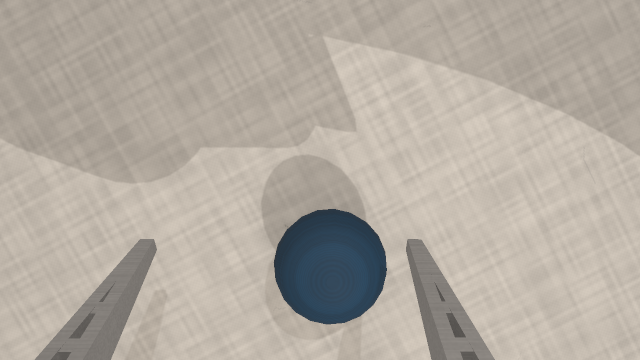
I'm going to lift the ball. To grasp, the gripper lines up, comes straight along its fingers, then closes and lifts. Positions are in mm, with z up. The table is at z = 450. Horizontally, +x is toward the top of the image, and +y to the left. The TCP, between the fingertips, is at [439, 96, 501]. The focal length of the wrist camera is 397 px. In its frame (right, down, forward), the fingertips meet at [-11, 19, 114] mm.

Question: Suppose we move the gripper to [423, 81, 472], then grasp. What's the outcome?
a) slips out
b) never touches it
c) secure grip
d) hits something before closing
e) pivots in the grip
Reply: c
